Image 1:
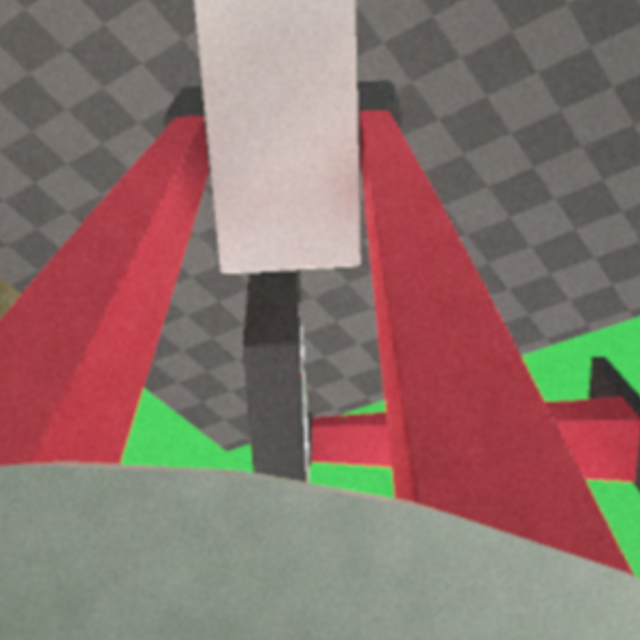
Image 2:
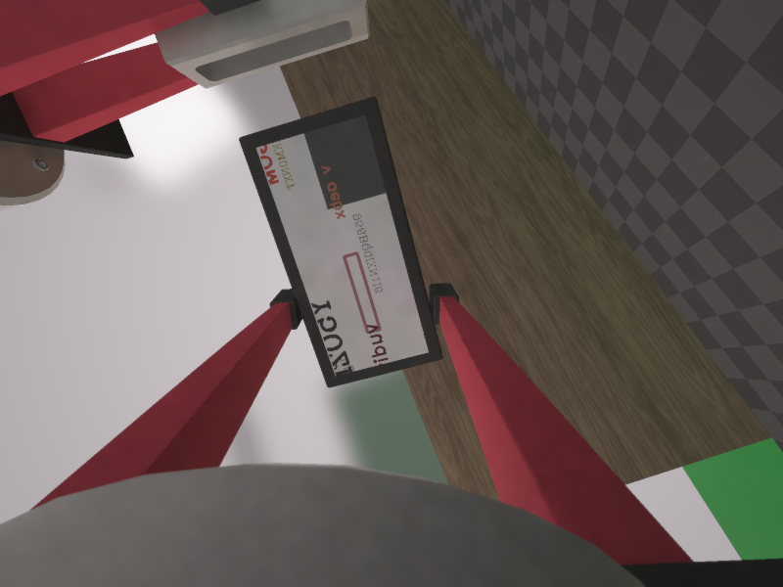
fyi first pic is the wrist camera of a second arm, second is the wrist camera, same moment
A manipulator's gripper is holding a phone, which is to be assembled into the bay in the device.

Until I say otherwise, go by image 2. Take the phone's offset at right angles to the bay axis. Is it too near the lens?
No
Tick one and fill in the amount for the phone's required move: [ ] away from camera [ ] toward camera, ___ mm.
Toward camera, 3 mm
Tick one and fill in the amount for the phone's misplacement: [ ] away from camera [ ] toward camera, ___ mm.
Away from camera, 3 mm
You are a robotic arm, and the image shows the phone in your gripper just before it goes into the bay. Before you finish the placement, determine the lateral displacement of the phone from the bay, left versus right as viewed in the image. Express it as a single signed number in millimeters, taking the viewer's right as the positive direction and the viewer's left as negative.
+4 mm
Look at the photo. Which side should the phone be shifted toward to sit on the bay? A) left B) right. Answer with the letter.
A
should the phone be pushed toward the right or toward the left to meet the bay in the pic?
toward the left
